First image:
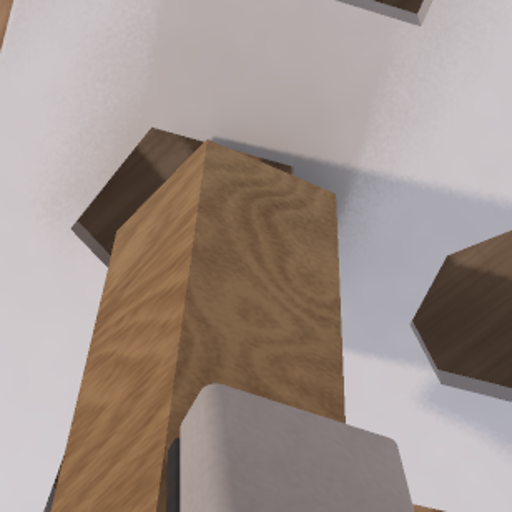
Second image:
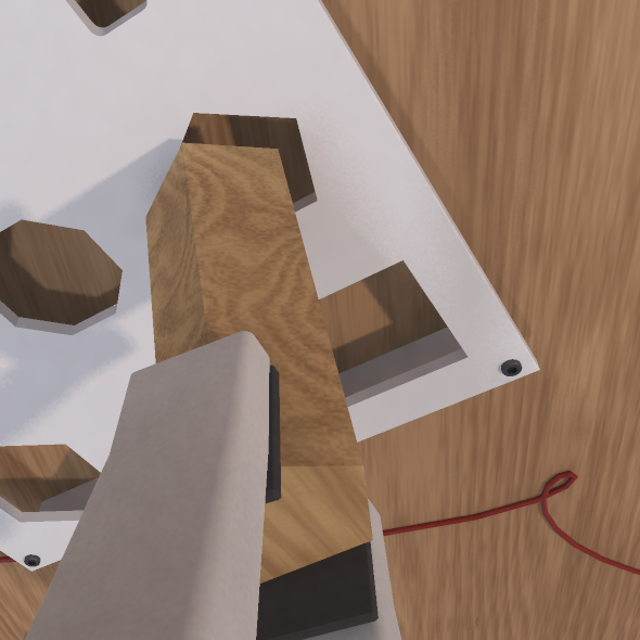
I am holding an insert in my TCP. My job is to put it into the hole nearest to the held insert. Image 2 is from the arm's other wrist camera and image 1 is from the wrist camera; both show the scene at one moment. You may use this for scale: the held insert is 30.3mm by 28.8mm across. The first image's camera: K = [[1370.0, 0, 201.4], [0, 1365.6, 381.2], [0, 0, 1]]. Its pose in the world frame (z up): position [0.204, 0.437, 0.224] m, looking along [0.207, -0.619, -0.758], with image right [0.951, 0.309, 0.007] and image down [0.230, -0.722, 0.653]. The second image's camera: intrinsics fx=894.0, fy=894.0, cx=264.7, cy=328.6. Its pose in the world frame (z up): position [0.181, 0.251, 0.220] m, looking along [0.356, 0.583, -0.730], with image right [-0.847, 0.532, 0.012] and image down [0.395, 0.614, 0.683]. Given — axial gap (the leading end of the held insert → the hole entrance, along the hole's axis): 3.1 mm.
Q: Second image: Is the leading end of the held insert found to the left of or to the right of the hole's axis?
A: Left
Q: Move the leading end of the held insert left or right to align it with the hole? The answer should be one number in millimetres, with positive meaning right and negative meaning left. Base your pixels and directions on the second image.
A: 3.7
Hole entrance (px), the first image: (191, 228)
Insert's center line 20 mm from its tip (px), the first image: (225, 321)
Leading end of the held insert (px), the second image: (222, 200)
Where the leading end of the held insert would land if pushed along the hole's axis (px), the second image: (222, 191)
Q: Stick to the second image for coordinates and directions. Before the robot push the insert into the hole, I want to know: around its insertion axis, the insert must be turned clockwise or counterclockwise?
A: Counterclockwise
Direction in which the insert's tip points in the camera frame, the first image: [0.06, -0.57, 0.82]
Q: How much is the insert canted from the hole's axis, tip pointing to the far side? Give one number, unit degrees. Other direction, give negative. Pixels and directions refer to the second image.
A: 0
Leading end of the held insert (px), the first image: (232, 244)
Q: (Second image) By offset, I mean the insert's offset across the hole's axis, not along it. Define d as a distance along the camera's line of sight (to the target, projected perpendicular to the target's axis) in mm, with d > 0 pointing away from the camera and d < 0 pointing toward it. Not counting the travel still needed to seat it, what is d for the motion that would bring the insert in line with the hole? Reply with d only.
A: -4.1
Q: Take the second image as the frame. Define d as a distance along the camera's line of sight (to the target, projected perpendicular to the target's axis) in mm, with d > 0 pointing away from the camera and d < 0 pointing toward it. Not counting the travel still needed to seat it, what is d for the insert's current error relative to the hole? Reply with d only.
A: 4.1
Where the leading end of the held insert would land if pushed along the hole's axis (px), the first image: (231, 231)
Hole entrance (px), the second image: (241, 175)
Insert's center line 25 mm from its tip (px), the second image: (236, 280)
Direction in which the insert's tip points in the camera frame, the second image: [-0.14, -0.69, 0.71]
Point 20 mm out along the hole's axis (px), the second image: (240, 235)
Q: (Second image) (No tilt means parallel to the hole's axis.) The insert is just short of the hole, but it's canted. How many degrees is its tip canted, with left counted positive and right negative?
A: +7°
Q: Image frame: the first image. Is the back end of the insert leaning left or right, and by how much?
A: Left, 4°
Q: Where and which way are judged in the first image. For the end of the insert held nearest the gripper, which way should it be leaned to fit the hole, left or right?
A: right
